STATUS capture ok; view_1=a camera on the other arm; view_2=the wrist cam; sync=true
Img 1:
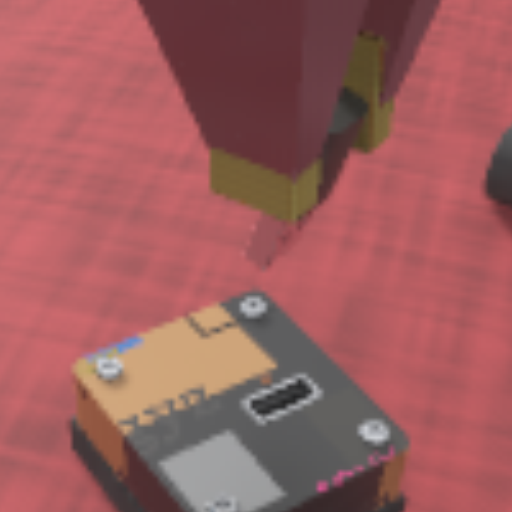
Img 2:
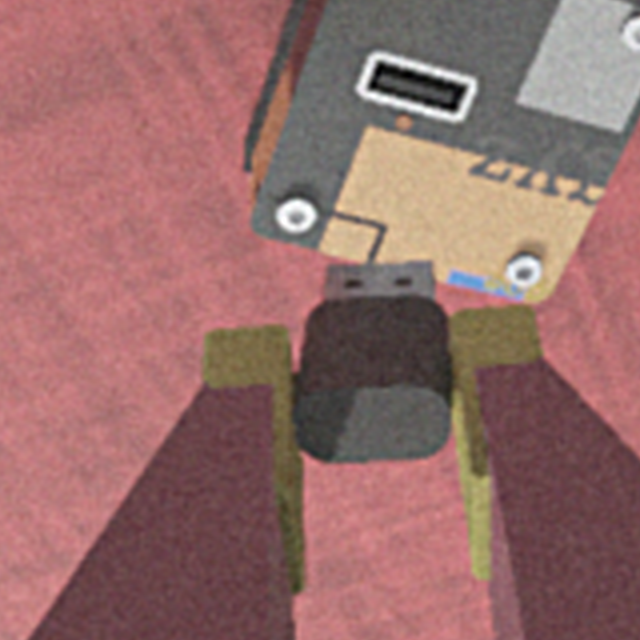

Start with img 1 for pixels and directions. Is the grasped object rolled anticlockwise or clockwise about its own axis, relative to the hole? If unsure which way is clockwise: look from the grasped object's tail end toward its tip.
anticlockwise

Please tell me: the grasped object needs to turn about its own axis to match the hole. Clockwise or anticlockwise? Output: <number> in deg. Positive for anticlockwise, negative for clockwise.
-22

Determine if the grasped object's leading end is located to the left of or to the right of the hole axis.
left

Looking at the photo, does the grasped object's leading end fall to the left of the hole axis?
yes

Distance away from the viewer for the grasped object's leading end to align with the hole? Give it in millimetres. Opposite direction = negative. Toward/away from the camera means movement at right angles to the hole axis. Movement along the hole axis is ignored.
-9.8

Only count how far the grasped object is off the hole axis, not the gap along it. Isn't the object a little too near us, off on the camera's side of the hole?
No

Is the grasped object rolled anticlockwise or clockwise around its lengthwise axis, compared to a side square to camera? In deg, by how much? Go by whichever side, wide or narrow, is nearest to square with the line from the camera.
clockwise, 18 deg
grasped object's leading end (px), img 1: [272, 248]
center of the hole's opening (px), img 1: [282, 398]
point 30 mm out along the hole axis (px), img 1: [296, 270]
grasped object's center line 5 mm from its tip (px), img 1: [281, 227]
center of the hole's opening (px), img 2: [417, 87]
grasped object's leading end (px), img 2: [380, 279]
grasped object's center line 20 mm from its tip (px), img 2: [375, 366]
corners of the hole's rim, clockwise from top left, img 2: [376, 58], [470, 84], [457, 115], [364, 90]
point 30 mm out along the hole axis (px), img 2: [439, 232]
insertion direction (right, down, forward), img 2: [-0.03, -0.57, 0.82]
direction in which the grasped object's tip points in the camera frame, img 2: [0.06, -0.37, 0.93]
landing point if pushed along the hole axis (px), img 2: [369, 149]
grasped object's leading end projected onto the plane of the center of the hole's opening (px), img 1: [261, 358]

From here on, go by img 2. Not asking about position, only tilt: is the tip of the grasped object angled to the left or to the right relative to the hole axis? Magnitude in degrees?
right, 3 deg

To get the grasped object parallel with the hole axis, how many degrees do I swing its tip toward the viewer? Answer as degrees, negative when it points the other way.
14
